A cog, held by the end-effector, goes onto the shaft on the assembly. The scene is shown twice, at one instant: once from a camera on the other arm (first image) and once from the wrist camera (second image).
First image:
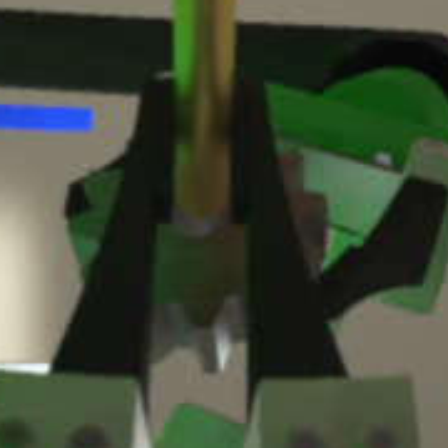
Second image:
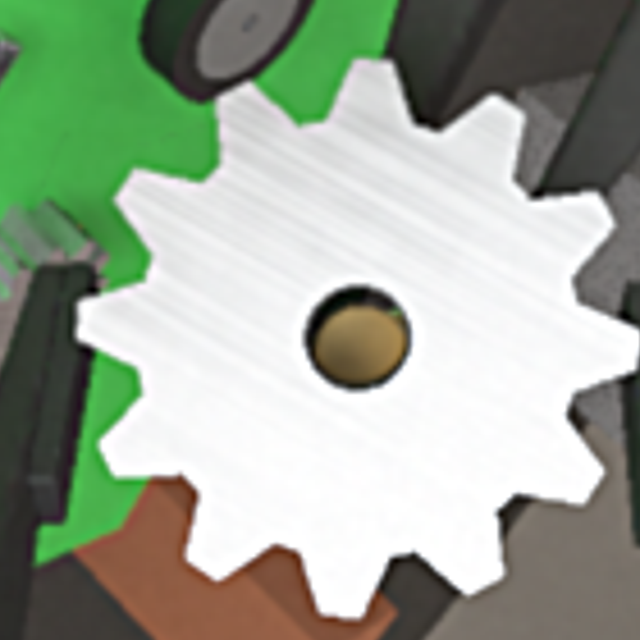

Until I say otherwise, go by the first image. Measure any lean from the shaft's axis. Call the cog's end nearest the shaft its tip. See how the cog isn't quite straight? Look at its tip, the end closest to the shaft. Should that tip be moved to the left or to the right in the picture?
Right
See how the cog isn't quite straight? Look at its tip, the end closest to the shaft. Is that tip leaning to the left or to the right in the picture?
Left
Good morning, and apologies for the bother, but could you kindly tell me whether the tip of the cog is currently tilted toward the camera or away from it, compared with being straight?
Away
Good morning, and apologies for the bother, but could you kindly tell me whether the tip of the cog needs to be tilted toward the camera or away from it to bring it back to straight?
Toward
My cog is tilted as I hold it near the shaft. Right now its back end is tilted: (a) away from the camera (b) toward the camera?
b
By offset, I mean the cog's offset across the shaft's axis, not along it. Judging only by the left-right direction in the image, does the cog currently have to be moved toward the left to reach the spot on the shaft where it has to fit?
No
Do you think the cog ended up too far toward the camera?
Yes
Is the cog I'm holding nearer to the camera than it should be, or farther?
It's nearer than it should be.
